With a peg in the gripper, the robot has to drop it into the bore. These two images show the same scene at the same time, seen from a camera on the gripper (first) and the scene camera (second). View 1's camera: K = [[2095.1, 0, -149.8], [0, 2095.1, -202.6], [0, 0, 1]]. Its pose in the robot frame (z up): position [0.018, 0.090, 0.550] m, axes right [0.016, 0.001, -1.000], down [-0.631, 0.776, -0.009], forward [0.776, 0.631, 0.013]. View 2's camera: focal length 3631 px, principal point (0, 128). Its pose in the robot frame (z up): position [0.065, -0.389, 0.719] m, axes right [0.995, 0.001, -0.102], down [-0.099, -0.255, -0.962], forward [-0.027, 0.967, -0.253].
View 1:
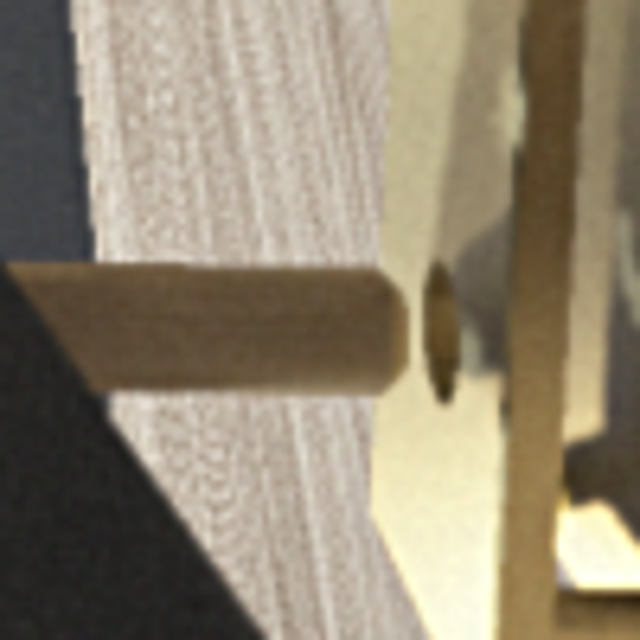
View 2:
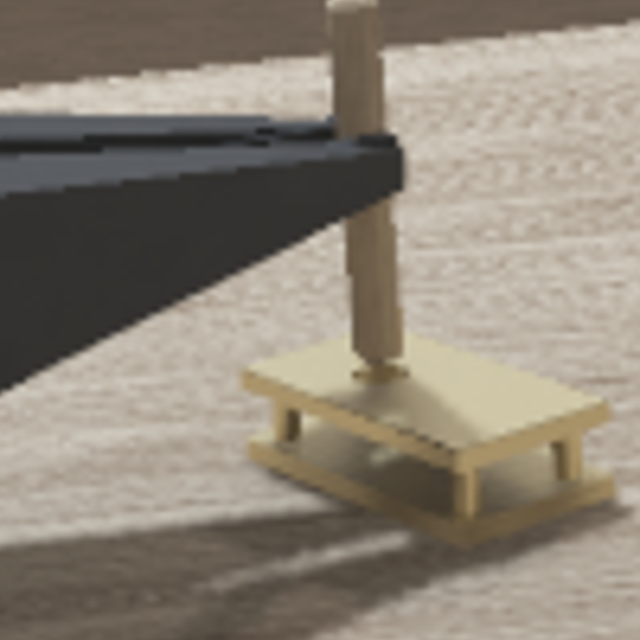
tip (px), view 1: (400, 332)
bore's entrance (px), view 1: (440, 332)
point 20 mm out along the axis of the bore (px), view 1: (155, 329)
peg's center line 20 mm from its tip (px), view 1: (116, 327)
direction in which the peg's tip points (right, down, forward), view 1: [1.00, 0.01, -0.01]
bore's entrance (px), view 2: (380, 374)
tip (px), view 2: (379, 359)
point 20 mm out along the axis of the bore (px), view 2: (371, 264)
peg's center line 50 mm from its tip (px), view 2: (357, 82)
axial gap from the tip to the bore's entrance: 2.8 mm
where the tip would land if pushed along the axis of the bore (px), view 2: (380, 374)
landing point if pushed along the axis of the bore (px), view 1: (440, 332)
